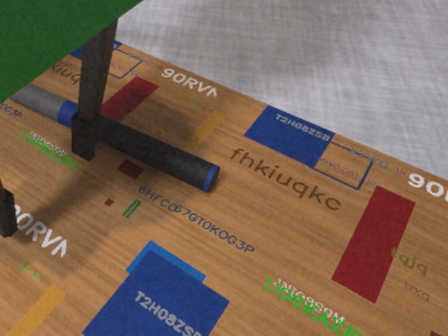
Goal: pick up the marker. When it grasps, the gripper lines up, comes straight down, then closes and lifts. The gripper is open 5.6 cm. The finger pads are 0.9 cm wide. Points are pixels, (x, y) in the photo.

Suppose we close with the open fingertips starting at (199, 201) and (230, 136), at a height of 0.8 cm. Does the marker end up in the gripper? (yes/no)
yes
